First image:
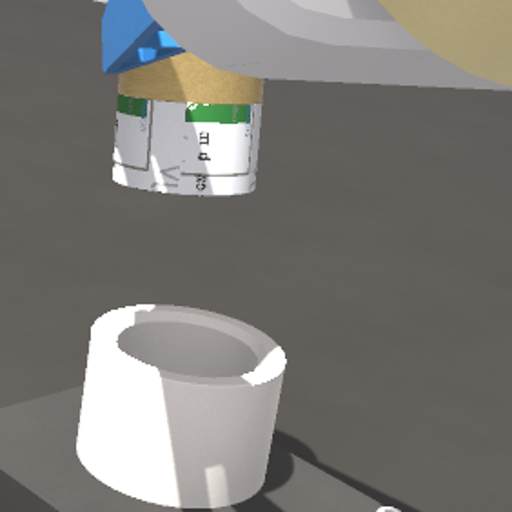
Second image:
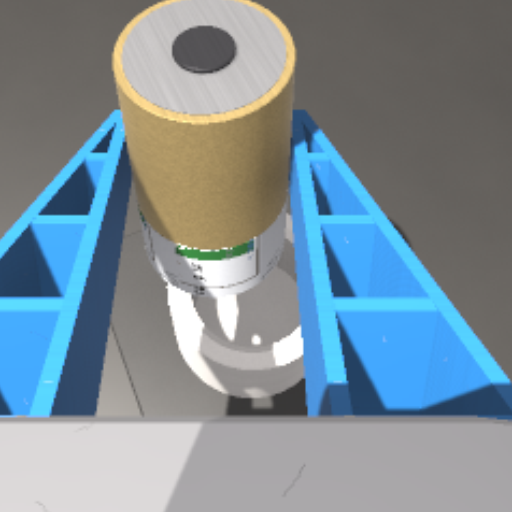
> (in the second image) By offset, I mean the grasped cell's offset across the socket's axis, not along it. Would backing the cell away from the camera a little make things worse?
No
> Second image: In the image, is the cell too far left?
Yes
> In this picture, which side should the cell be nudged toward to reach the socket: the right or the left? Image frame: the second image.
It should be nudged toward the right.
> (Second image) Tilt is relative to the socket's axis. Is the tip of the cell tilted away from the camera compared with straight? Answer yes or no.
no
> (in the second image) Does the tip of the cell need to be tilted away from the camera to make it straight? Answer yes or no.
yes
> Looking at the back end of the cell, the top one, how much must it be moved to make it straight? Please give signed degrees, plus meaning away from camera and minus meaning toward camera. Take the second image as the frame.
-9°
